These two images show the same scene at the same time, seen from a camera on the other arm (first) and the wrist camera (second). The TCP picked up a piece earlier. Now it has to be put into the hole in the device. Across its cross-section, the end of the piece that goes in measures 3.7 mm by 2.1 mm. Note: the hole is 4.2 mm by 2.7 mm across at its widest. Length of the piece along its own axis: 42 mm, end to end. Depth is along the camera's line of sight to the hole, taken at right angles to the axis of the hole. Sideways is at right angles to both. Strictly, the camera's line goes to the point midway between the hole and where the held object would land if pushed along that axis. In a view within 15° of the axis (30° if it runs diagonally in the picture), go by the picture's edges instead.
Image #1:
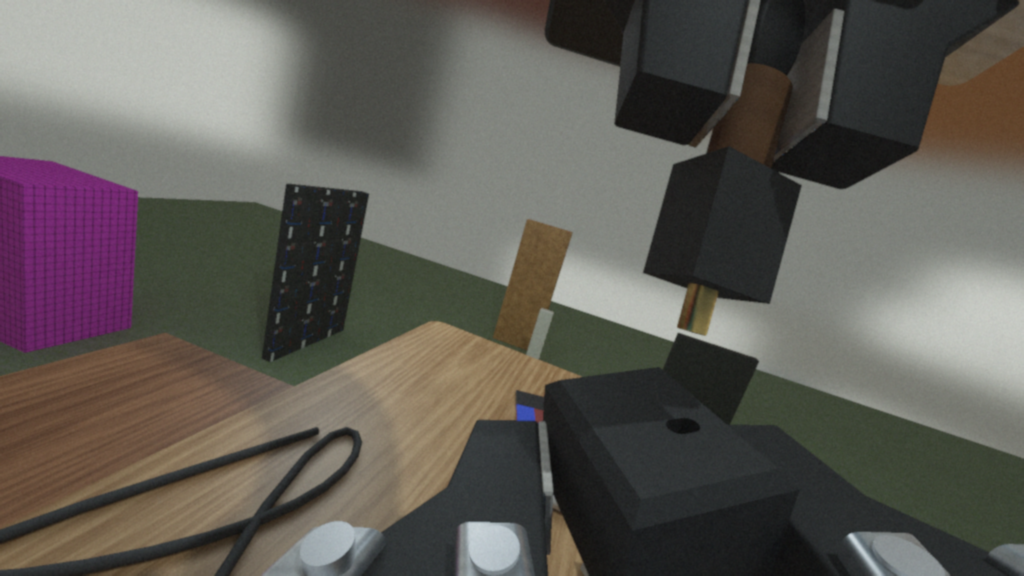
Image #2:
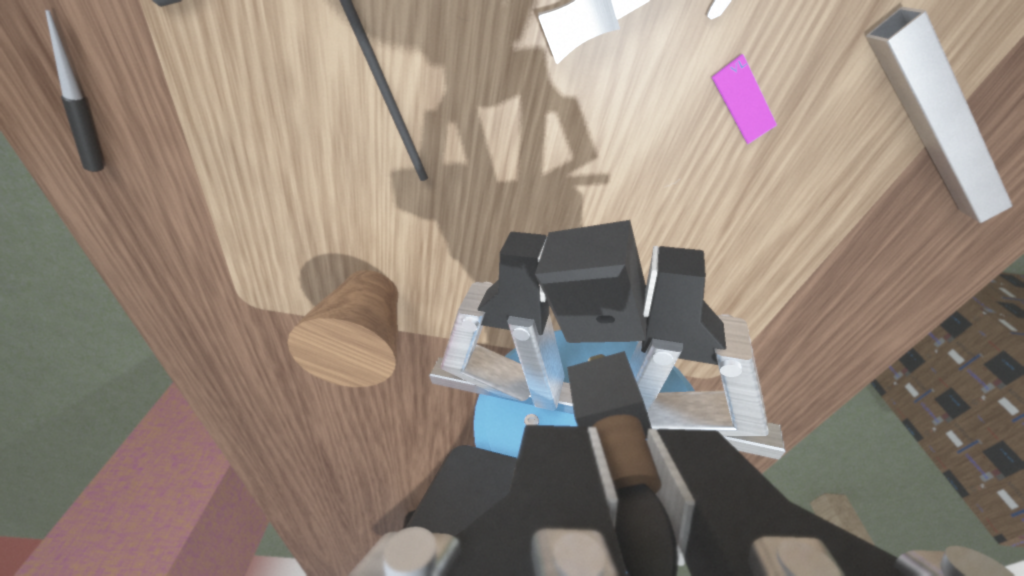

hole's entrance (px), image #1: [682, 425]
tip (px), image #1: [691, 332]
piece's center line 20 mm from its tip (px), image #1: [737, 164]
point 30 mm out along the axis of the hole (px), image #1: [735, 165]
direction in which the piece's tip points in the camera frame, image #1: [-0.28, 0.96, -0.03]
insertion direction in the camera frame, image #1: [-0.02, 0.94, 0.33]
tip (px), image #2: [596, 359]
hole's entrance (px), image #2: [605, 319]
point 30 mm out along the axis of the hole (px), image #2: [586, 449]
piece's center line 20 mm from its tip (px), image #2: [616, 433]
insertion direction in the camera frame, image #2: [0.26, -0.71, 0.65]
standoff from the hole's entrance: 11.8 mm
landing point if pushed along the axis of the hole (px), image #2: [603, 315]
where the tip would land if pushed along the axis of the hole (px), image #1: [674, 418]
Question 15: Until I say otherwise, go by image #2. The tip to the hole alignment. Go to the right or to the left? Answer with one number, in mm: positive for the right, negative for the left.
0.5
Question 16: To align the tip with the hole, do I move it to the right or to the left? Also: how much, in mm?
0.5 mm right
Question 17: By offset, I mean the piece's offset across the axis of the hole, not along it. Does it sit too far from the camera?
No.
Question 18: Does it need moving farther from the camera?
Yes.
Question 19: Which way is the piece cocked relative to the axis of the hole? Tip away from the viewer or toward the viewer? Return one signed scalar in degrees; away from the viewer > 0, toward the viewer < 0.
21.8
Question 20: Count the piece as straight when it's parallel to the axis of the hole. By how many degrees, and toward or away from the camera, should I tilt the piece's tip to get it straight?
21.8 degrees, toward the camera.
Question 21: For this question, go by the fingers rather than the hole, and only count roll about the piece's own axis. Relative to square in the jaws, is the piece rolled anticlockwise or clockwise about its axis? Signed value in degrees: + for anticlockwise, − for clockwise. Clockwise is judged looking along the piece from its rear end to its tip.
21.7
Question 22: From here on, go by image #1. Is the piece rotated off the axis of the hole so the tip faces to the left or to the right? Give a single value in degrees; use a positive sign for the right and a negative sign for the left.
-3.8
